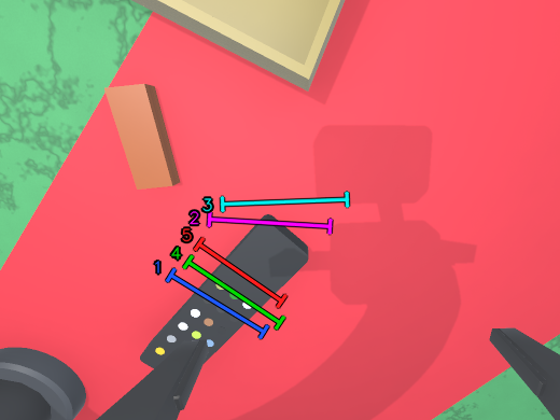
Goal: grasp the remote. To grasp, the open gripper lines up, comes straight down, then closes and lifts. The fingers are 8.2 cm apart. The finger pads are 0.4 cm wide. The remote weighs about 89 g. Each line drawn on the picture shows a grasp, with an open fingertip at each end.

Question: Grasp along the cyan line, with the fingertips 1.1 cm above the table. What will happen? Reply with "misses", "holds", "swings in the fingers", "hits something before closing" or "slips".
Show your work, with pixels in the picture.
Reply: Open fingertips: (222, 204) and (347, 199)
Way in: clear.
Between the pads: nothing. They close 0.9 cm to the side of it.
Answer: misses
